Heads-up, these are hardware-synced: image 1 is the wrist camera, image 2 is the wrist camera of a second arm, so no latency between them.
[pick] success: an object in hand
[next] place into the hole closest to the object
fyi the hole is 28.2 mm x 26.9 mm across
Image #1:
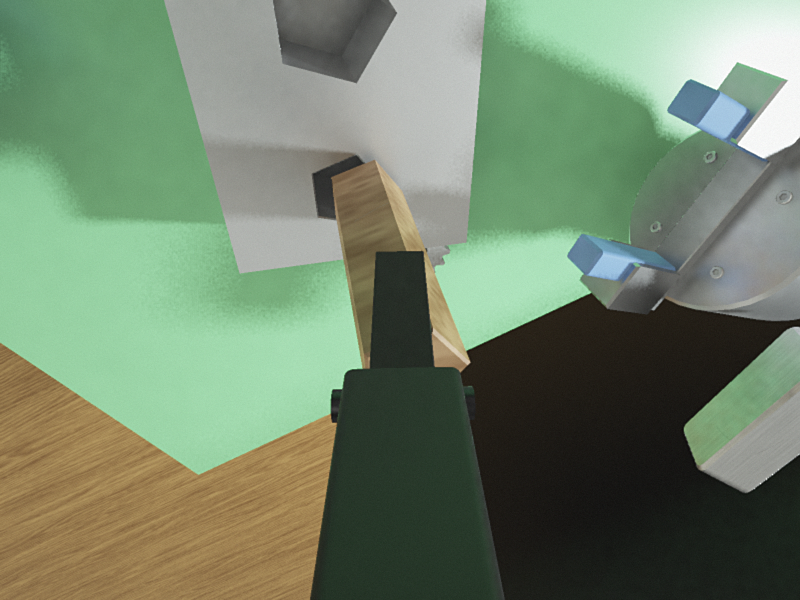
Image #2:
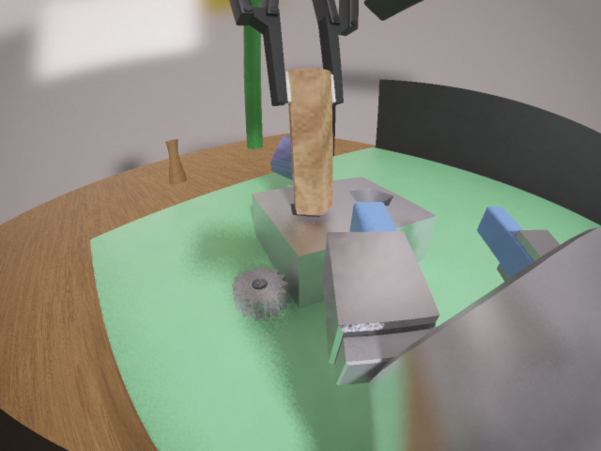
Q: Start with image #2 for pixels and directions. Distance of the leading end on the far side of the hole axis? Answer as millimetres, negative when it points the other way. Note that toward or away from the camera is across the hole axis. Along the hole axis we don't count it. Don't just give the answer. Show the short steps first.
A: Image #2: leading end at (312, 208), hole at (308, 208)
Image #1: leading end at (364, 193), hole at (347, 192)
Let g be the gap along the axis, d the offset away from image #2's camera, and s the offset to the right in image #2
s ≈ 2.7 mm
In image #2 it looks 0.1 mm out along the axis: 0.91 g + 0.42 d = 0.1
In image #1 it looks 6.0 mm across the axis (right is positive): -0.79 d + 0.61 s = 6.0
Solving: g = 2.7 mm, d = -5.5 mm
So: -5.5
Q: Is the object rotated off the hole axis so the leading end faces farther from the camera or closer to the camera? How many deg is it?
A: closer, 1 degree
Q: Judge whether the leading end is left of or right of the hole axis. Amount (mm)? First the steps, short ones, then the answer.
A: Leading end at (312, 208), hole at (308, 208)
Gap along the axis ≈ 2.7 mm
Pushed straight in, it lands at (312, 211)
Its miss has a component of 3.9 px right
Scale that way ≈ 1.41 px/mm
Offset = 3.9 / 1.41 = 2.8 mm
So: right, 2.8 mm
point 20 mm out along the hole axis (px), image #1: (355, 217)
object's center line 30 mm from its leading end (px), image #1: (376, 236)
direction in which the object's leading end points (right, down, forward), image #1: [-0.19, -0.65, 0.74]
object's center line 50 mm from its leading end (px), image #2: (310, 135)
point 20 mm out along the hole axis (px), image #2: (308, 181)
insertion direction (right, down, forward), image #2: [0.00, 0.87, 0.49]
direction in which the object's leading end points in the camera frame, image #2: [0.05, 0.88, 0.47]
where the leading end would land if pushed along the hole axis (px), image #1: (363, 190)
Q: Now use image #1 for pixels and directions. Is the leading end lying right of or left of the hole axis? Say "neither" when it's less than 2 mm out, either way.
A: right
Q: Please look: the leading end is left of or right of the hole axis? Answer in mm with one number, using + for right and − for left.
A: 6.0
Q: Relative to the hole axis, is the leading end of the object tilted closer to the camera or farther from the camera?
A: closer
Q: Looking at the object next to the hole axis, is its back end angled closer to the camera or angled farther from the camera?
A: farther
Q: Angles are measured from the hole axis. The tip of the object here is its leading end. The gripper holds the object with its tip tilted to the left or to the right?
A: The tip is tilted to the right.
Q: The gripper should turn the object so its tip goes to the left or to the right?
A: So the tip goes to the left.
